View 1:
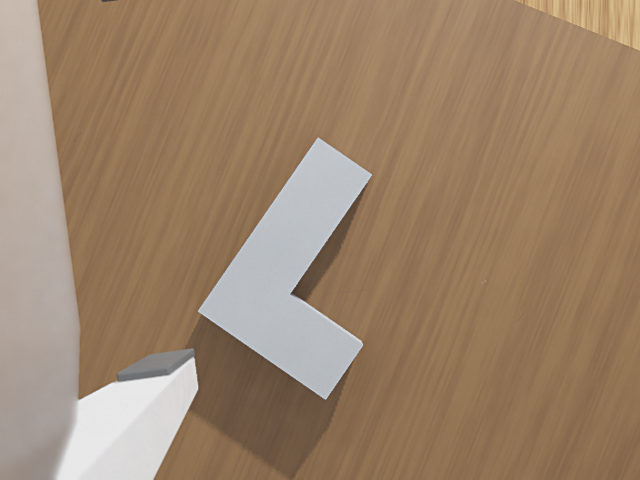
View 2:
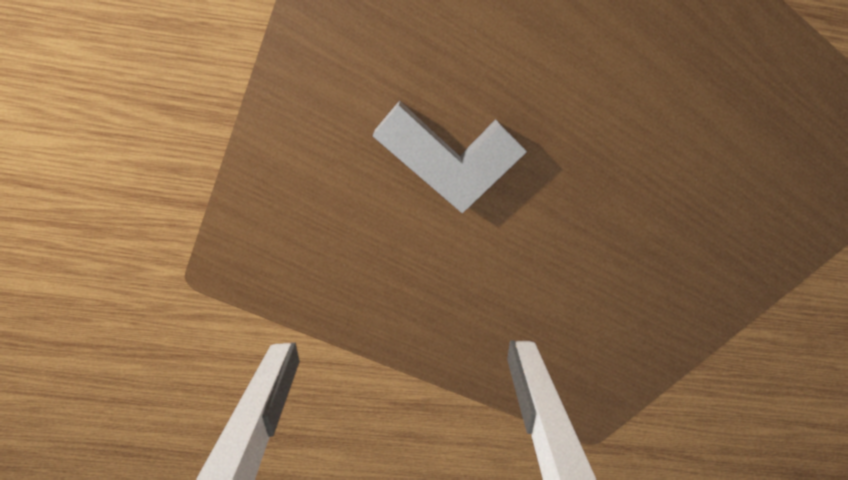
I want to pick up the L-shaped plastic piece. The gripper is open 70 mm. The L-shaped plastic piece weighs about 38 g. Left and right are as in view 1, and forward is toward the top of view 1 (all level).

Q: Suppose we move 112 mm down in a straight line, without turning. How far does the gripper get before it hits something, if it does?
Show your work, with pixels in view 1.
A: Path of the gripper's tip: (148, 174) to (216, 208)
Height above the table: 156 mm to 43 mm
Nothing is in the way.
Answer: All the way
